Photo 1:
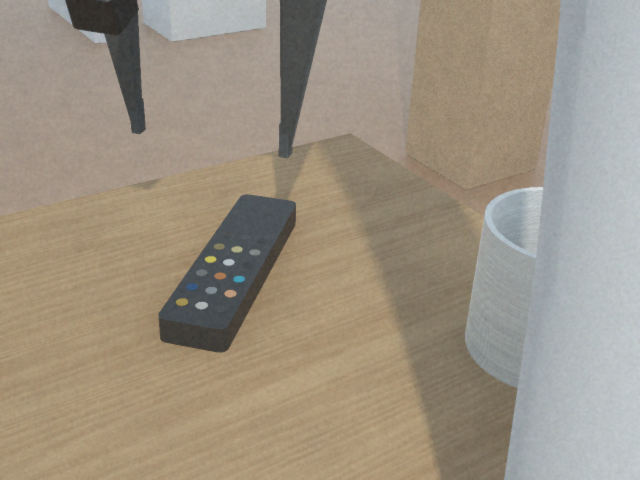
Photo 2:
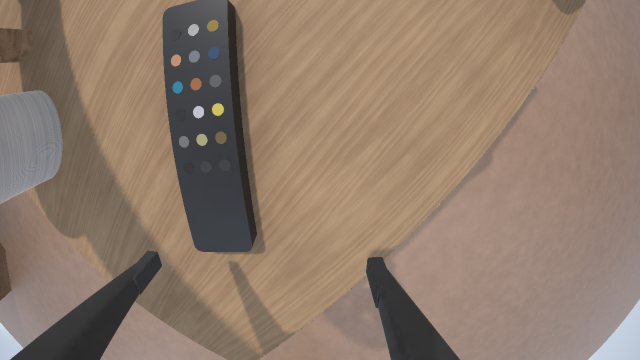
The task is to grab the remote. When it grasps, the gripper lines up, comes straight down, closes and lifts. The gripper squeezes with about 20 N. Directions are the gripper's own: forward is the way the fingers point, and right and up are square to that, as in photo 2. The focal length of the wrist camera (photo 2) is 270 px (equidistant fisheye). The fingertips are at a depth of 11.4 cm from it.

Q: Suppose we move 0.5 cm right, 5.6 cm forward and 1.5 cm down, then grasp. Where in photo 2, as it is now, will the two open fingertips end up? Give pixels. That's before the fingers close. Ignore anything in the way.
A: [211, 232] and [358, 233]

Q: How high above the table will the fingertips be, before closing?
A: 0.8 cm

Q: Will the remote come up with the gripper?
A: No.
